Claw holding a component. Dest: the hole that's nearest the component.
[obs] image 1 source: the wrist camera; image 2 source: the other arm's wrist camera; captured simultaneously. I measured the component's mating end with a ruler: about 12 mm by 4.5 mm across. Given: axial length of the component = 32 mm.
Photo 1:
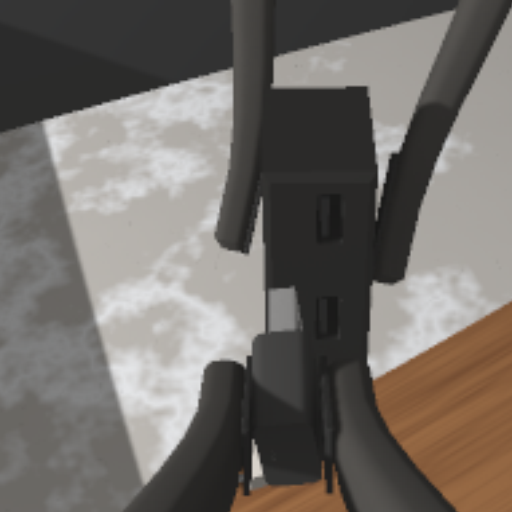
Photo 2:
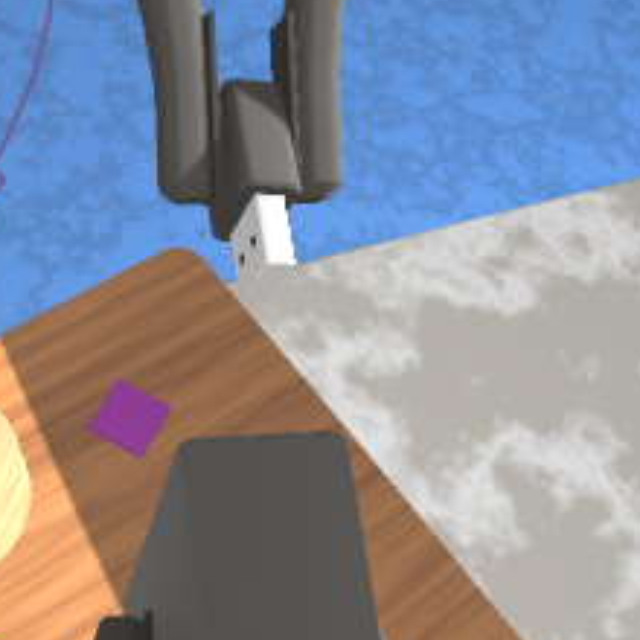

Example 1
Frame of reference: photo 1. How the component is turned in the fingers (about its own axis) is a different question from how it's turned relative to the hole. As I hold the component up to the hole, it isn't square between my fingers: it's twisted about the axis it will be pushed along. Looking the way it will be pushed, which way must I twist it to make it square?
Clockwise

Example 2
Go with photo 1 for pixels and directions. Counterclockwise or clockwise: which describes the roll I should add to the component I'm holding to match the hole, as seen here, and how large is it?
Clockwise, 8°.

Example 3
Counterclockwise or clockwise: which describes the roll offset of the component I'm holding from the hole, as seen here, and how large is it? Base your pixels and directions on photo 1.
Counterclockwise, 8°.

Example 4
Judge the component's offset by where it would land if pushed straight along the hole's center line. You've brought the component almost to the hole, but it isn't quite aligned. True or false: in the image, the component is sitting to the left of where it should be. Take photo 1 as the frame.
True

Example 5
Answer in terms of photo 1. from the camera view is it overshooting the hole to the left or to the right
to the left

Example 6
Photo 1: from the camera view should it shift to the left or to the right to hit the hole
to the right

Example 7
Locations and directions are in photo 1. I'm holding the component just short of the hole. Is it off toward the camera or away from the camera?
It's off toward the camera.

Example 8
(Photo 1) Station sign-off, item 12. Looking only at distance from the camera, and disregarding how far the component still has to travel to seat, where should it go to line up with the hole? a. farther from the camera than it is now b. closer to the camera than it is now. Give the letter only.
a

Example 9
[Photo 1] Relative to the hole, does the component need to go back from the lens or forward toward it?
Back from the lens, 2 mm.
